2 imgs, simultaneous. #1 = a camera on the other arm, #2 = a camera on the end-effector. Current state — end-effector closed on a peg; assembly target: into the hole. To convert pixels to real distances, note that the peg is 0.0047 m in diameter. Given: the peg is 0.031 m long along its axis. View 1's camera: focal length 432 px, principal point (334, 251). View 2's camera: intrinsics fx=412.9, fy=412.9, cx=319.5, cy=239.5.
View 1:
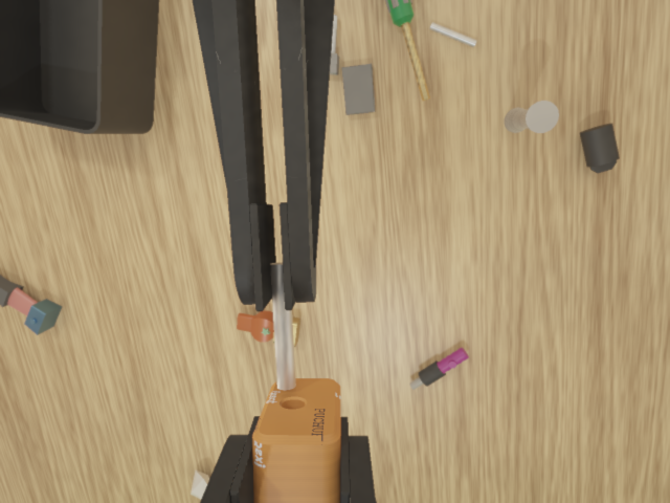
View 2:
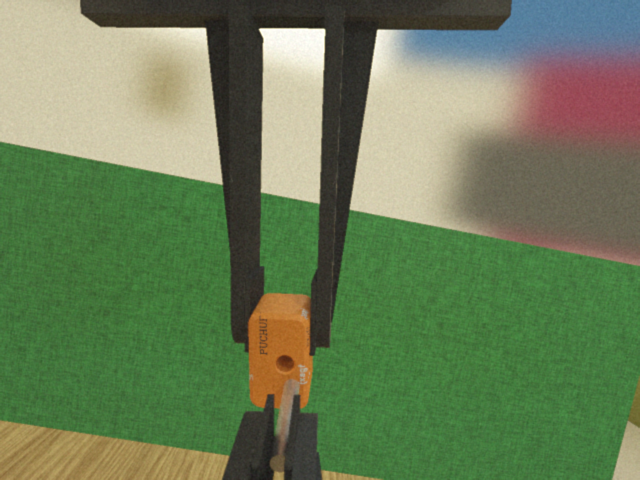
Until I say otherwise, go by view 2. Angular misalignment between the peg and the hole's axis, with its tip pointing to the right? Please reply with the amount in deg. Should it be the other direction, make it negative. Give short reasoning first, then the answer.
Tip at (291, 386)
30 mm back along its center line: (280, 459)
If it were straight, that would be at (275, 459)
The difference has a component of 5.4 px to the right
At about 4.26 px/mm, that's 5.4 / 4.26 = 1.3 mm
Its rear end leans asin(1.3 / 30) = 2° that way, so its tip points to the left
Answer: -2
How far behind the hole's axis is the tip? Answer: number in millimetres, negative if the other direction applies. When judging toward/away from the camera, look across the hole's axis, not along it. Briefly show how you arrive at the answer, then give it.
View 2: tip at (291, 386), hole at (284, 364)
View 1: tip at (286, 386), hole at (293, 402)
Let g be the gap along the axis, d the offset away from view 2's camera, and s the offset to the right in view 2
s ≈ 3.6 mm
In view 2 it looks 5.5 mm out along the axis: 0.52 g + 0.85 d - 0.02 s = 5.5
In view 1 it looks 4.0 mm out along the axis: 0.91 g + 0.4 d + 0.14 s = 4.0
Solving: g = 1.3 mm, d = 5.8 mm
Answer: 5.8
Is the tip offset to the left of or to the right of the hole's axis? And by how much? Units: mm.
3.6 mm right
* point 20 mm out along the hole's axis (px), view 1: (292, 320)
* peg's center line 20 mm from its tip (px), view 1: (282, 308)
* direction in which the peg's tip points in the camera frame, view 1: [0.04, 0.99, 0.10]
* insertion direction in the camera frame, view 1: [0.00, 0.99, 0.10]
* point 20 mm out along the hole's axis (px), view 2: (273, 405)
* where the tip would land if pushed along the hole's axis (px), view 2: (292, 383)
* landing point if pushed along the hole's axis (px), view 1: (286, 391)
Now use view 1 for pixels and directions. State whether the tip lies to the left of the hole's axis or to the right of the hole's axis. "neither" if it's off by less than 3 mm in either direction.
neither
